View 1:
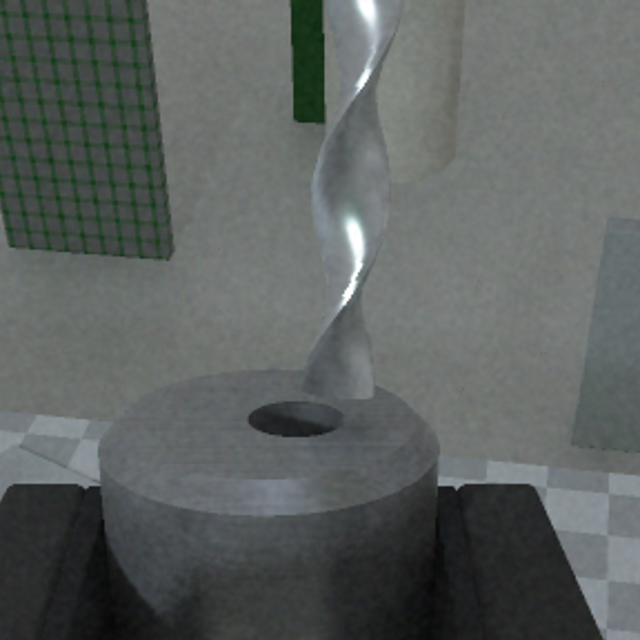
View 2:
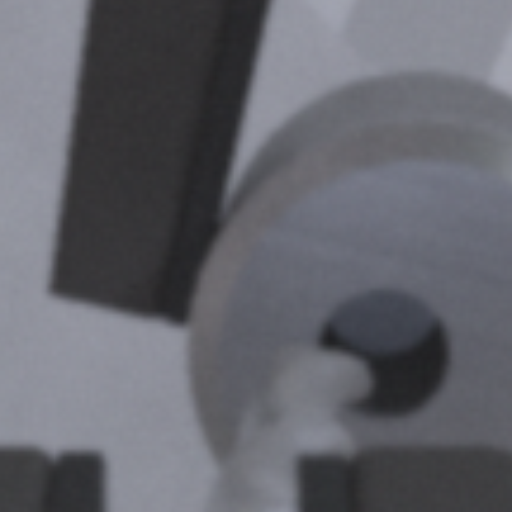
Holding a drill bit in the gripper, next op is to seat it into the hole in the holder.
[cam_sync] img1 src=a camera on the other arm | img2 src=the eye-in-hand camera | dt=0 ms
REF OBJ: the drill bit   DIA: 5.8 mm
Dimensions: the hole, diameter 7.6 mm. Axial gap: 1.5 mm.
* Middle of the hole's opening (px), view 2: [383, 355]
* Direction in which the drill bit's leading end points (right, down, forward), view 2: [0.12, -0.31, 0.94]
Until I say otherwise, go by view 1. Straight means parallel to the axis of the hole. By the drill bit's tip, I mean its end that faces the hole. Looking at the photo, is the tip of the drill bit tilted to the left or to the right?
To the left.
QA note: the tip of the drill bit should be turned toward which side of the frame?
Right
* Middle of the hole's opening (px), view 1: [296, 418]
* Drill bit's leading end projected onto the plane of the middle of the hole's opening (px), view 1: [337, 411]
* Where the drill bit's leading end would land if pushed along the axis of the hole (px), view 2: [321, 367]
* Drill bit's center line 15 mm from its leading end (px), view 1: [350, 195]
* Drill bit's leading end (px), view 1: [337, 392]
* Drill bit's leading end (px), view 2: [321, 372]
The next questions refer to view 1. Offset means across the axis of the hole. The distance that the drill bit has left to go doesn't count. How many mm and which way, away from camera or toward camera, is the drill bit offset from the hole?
2 mm away from the camera.
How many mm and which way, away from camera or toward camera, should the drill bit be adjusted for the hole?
2 mm toward the camera.
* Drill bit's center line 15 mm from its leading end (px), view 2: [297, 437]
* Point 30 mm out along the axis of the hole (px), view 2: [383, 493]
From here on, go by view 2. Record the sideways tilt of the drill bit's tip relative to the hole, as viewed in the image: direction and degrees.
Right, 3.3°
